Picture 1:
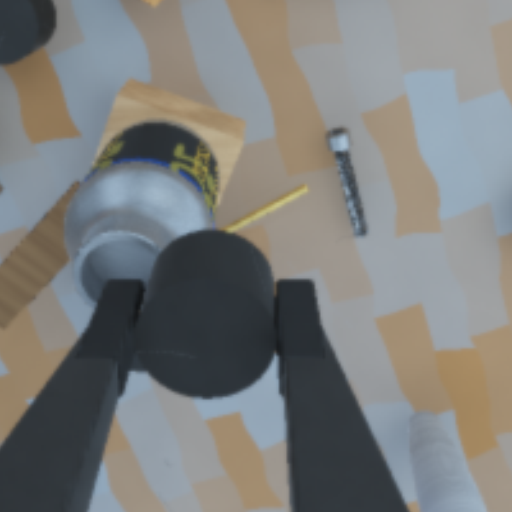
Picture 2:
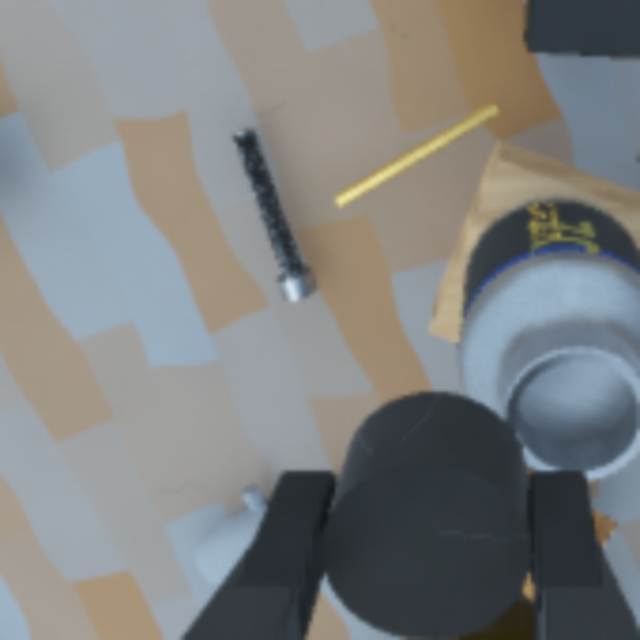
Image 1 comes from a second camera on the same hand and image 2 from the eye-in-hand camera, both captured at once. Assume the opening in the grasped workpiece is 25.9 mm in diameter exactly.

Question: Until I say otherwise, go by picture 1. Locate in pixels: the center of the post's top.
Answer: [121, 277]
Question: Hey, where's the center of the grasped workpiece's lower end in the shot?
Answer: [212, 283]
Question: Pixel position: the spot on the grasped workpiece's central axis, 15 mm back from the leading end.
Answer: [207, 326]
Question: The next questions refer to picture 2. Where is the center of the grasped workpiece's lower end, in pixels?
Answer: [436, 471]
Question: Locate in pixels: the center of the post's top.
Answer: [578, 417]
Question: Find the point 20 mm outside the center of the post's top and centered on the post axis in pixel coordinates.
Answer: [591, 491]
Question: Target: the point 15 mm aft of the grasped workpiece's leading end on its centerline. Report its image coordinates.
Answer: [428, 534]
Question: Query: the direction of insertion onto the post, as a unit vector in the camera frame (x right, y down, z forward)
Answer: [0.00, -0.28, 0.96]
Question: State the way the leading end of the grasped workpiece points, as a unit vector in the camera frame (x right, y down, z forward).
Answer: [0.00, -0.28, 0.96]
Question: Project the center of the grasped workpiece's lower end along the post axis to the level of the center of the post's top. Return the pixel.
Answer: [439, 440]
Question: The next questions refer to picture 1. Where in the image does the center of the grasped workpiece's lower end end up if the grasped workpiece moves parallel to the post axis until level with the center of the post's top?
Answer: [214, 262]
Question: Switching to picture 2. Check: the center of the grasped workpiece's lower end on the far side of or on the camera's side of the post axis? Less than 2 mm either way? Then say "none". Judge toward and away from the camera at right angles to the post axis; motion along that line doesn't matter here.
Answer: far side
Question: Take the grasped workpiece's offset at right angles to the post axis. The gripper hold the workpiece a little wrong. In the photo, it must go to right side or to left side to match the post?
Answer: Right side
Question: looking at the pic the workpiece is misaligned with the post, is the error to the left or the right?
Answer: to the left
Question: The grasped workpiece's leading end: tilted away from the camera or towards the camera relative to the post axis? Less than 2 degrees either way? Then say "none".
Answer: none
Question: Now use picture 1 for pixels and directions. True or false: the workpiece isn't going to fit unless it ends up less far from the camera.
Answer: False
